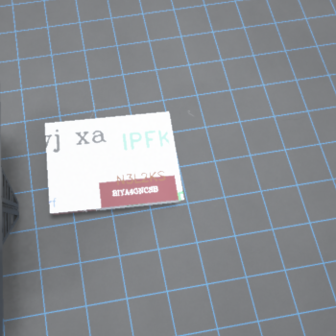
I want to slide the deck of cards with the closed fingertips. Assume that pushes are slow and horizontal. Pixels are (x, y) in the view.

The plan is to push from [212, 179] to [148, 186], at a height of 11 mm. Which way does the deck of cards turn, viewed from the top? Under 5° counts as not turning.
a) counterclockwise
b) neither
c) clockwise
c
